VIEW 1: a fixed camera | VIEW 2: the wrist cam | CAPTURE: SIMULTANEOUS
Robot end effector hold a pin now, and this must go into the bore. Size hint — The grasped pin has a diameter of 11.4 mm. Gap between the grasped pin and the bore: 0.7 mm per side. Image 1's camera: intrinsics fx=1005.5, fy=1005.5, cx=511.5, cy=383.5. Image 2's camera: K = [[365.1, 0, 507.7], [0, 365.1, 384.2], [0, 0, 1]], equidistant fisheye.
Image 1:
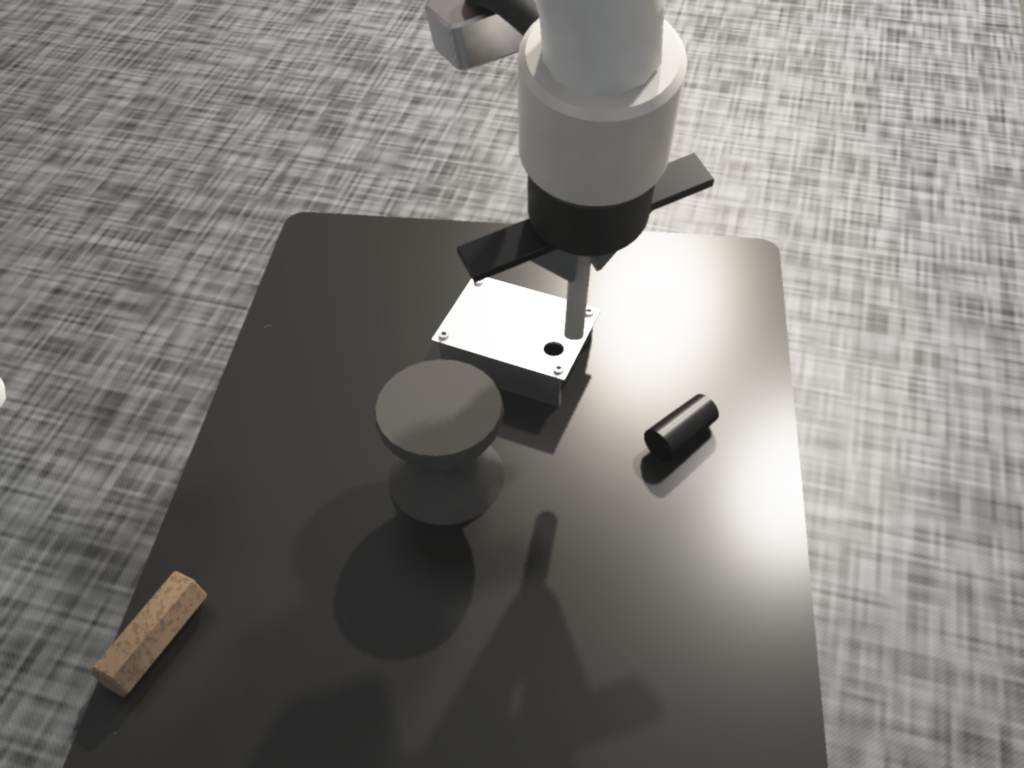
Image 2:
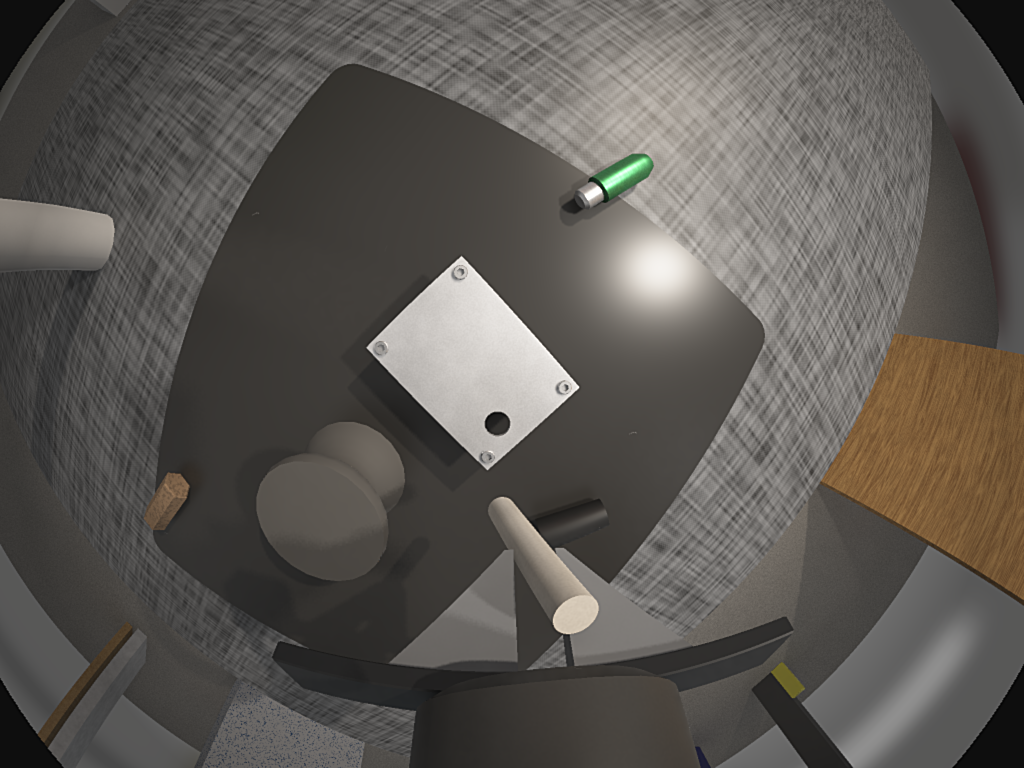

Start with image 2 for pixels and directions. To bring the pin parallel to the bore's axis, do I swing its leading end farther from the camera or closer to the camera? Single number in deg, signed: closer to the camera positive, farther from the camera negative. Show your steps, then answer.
Leading end at (501, 509)
50 mm back along its center line: (539, 565)
If it were straight, that would be at (516, 590)
The difference has a component of 16.8 px closer to the camera
At about 2.43 px/mm, that's 16.8 / 2.43 = 6.9 mm
Its tail end leans asin(6.9 / 50) = 8° that way, so its leading end points farther from the camera
=> 8
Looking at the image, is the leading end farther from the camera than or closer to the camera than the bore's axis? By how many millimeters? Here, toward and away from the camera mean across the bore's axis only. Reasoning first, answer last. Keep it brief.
Image 2: leading end at (501, 509), bore at (497, 424)
Image 1: leading end at (573, 334), bore at (553, 348)
Let g be the gap along the axis, d the offset away from image 2's camera, and s the offset to the right in image 2
s ≈ -6.2 mm
In image 2 it looks 35.2 mm out along the axis: 0.29 g + 0.95 d + 0.06 s = 35.2
In image 1 it looks 7.8 mm out along the axis: 0.69 g - 0.58 d + 0.44 s = 7.8
Solving: g = 37.2 mm, d = 26.1 mm
=> 26.1 mm farther
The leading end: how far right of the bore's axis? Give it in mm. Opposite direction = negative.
-6.2
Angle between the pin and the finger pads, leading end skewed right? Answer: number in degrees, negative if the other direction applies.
-13
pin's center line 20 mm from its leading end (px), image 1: (576, 303)
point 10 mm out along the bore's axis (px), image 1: (553, 337)
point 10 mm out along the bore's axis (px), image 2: (499, 430)
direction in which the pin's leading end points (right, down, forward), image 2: [-0.24, -0.01, 0.97]
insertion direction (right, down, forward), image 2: [-0.10, -0.18, 0.98]
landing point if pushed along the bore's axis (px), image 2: (495, 473)
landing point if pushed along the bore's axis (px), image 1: (571, 379)
